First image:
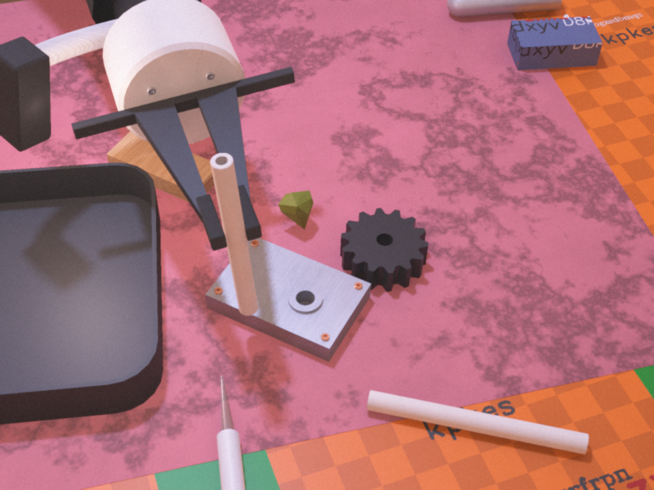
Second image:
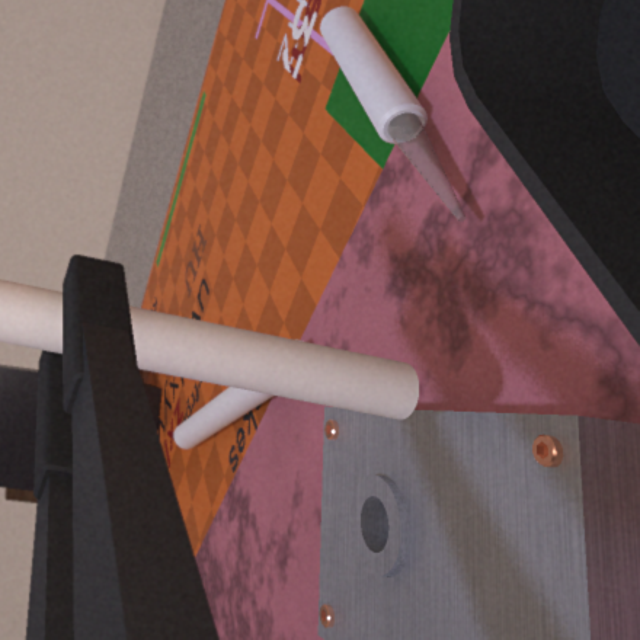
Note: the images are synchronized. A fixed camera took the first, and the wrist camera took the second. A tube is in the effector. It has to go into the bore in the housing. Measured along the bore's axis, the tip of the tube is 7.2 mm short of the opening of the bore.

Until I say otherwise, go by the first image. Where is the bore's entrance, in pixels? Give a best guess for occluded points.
(305,297)

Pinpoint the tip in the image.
(248,307)

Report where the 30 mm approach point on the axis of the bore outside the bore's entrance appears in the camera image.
(305,263)

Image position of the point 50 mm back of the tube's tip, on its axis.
(238,250)

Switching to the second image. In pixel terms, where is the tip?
(401,390)

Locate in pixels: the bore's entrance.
(374,524)

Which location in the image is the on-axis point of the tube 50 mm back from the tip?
(147,339)

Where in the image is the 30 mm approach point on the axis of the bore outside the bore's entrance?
(235,507)

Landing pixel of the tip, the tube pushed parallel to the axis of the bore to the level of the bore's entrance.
(437,395)

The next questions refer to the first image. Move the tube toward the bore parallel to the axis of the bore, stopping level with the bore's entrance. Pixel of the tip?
(249,315)

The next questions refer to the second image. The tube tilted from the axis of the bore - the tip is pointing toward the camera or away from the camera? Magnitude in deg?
Away, 3 deg

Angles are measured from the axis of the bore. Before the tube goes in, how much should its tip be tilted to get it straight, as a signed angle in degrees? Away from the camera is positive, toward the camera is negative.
-3°

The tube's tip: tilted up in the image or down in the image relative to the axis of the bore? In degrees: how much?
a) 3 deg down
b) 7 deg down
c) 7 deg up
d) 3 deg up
a

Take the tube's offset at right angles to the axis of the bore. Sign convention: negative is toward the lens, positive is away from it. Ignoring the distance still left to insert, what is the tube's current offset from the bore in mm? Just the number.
-22

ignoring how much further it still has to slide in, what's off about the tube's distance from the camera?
it's too close

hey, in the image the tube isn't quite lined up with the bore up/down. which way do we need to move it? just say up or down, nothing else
down

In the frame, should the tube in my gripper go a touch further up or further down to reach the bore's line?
down

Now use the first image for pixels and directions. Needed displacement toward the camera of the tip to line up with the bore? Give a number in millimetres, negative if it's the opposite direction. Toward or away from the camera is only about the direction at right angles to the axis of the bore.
-12

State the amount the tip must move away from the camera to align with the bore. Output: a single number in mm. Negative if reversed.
12
